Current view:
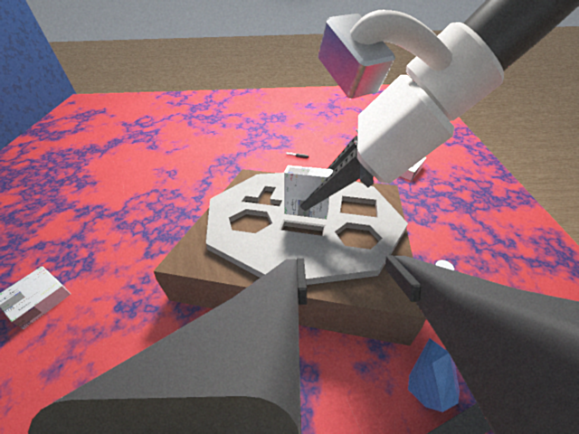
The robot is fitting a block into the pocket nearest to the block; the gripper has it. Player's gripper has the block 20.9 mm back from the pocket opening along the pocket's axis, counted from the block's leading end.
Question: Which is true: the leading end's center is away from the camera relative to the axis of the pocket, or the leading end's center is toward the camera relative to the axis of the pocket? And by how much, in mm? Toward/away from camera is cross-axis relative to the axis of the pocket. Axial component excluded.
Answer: Toward, 3 mm
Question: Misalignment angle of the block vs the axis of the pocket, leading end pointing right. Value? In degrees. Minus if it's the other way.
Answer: 0
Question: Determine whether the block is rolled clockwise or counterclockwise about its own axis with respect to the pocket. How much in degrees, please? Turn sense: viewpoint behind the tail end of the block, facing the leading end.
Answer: 0°
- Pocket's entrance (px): [302, 227]
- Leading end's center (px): [306, 212]
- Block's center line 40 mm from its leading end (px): [308, 177]
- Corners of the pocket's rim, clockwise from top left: [284, 220], [324, 225], [322, 235], [280, 229]
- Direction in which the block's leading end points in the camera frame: [-0.02, 0.84, 0.55]
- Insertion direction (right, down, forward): [-0.02, 0.84, 0.55]
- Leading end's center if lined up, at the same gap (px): [303, 211]
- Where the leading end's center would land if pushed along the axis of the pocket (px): [305, 229]
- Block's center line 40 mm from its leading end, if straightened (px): [308, 177]
